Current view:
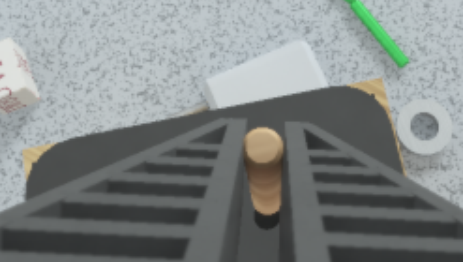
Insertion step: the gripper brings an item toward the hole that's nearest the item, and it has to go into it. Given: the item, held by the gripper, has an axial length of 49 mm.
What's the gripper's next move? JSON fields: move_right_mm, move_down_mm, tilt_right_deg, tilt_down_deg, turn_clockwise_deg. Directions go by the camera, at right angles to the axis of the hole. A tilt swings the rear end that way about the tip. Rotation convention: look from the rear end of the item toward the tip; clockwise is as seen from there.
{"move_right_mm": -0.1, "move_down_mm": -0.7, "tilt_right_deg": 1, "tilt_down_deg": 2, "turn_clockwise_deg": 0}
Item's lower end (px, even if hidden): [267, 199]
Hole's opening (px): [267, 216]
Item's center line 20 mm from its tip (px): [265, 182]
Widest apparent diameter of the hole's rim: 27 px
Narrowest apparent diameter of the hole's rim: 27 px
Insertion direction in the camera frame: [-0.03, 0.32, 0.95]
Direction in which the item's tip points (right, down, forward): [-0.01, 0.35, 0.94]
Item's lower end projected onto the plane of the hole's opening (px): [267, 219]
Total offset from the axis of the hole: 0.7 mm
